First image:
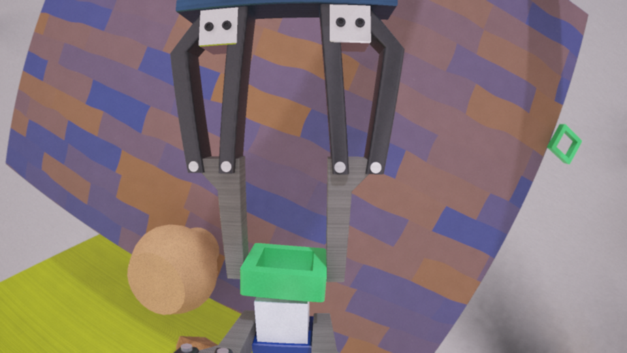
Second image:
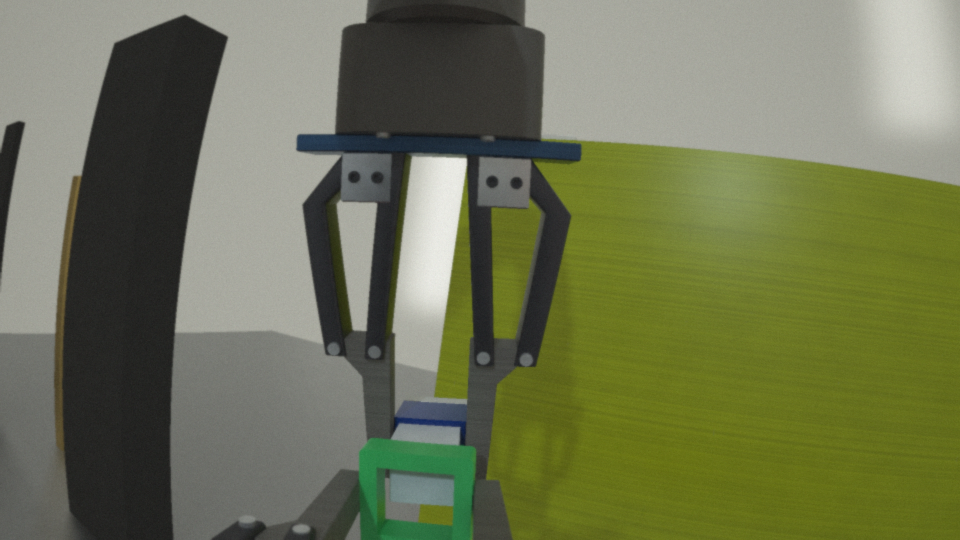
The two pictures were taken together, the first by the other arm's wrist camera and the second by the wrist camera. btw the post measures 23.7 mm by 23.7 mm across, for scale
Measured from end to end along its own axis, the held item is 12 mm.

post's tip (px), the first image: (283,290)
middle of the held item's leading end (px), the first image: (285,281)
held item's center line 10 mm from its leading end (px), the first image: (286,263)
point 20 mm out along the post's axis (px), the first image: (282,252)
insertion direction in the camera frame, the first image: [-0.01, 0.99, 0.15]
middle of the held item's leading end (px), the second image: (420,491)
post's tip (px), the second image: (423,474)
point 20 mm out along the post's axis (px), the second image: (416,496)
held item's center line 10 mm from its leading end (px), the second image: (415,503)
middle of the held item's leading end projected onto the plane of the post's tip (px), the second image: (421,489)
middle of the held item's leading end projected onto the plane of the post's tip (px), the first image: (285,285)

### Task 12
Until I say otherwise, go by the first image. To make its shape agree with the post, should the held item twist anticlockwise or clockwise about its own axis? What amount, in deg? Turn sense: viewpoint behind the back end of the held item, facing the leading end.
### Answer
0°

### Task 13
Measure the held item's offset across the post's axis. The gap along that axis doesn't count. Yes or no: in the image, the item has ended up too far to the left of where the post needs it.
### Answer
No

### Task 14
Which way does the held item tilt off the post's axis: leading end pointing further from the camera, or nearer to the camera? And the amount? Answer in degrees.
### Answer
nearer, 1°

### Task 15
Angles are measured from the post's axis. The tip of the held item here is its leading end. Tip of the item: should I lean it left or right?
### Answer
Right.

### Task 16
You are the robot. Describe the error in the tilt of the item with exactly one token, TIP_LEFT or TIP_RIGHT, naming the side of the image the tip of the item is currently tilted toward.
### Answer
TIP_LEFT

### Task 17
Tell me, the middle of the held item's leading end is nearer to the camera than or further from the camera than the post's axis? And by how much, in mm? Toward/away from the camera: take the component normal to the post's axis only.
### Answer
further, 5.8 mm

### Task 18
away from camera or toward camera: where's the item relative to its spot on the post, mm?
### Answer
away from camera, 5.8 mm

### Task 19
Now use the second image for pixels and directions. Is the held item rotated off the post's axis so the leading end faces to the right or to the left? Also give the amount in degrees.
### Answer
right, 3°
